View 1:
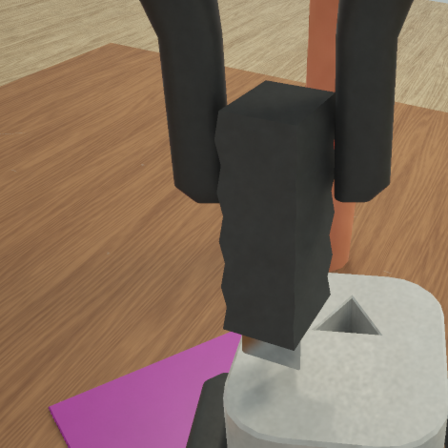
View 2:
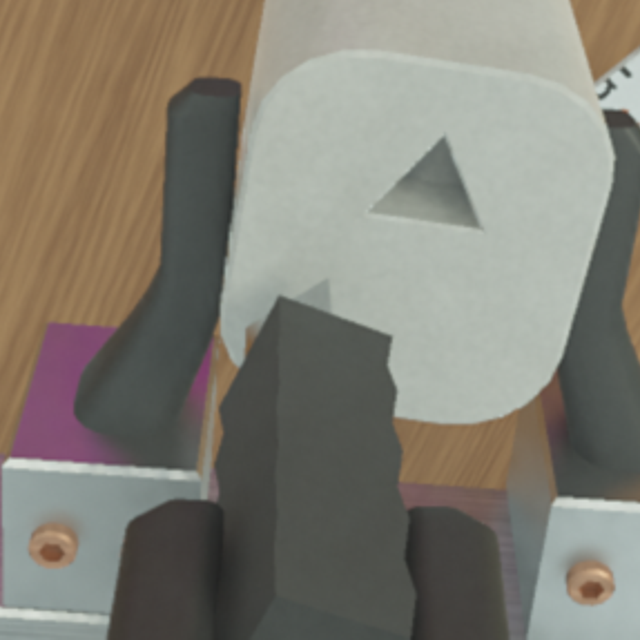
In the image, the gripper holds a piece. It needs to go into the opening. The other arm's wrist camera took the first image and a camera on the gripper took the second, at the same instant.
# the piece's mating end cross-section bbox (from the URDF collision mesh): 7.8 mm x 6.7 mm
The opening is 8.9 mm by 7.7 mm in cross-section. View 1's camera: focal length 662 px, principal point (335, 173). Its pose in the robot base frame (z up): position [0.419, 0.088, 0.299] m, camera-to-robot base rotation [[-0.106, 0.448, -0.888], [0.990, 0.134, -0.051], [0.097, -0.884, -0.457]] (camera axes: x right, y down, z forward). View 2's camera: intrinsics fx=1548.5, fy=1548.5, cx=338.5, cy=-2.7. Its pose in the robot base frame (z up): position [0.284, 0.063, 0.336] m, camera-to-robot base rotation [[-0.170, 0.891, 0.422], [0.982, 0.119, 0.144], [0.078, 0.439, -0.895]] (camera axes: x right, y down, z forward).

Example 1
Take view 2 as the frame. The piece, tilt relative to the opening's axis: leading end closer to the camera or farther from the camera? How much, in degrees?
0°

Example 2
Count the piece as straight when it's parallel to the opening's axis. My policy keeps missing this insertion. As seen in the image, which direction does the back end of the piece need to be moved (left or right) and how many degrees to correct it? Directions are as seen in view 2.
Left, 2 degrees

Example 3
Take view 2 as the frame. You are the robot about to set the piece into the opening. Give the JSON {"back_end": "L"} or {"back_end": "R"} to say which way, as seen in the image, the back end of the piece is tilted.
{"back_end": "R"}

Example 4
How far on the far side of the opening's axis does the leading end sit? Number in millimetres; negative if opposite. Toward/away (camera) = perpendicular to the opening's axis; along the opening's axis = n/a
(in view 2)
9.1

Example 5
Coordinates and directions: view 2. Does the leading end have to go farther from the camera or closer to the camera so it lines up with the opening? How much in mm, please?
9.1 mm closer

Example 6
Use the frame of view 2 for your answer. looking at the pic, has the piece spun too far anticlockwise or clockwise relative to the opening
clockwise
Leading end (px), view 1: (278, 350)
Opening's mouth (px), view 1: (348, 319)
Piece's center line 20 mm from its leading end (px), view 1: (279, 211)
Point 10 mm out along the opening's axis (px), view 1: (350, 259)
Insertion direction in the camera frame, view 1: [-0.01, 0.89, 0.45]
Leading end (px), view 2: (304, 319)
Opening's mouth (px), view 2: (430, 194)
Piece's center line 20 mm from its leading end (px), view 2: (305, 511)
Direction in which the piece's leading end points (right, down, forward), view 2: [-0.02, -0.43, 0.90]
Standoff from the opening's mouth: 3.1 mm
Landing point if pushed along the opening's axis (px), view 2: (305, 295)
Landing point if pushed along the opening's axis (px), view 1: (279, 369)
